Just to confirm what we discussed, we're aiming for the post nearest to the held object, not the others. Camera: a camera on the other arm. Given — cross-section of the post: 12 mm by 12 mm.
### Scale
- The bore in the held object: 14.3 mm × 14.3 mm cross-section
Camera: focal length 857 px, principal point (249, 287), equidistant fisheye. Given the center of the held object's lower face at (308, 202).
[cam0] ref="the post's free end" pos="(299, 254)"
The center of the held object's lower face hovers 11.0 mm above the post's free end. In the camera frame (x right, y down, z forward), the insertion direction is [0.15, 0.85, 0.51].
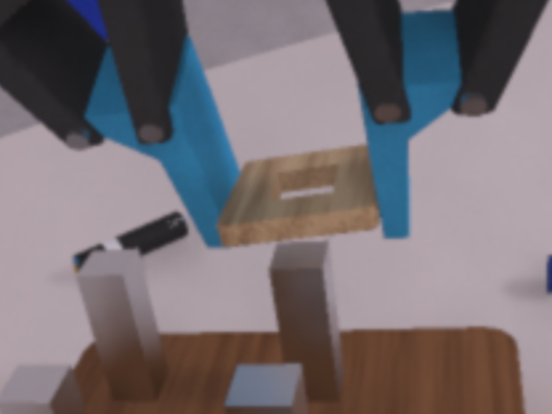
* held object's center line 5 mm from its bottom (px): (303, 182)
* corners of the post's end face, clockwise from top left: (277, 242), (328, 240), (322, 267), (268, 269)
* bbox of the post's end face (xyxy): [268, 240, 328, 269]
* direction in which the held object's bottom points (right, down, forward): [0.24, 0.84, 0.49]
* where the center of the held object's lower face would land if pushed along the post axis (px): (314, 246)
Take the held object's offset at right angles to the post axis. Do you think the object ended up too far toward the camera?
No
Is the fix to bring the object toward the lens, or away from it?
Toward the lens, 2.9 mm.
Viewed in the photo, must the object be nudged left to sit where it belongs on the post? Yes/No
Yes
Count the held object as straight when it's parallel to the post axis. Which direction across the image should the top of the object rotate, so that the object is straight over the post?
Right
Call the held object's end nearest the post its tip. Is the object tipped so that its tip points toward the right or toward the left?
Its tip points toward the right.
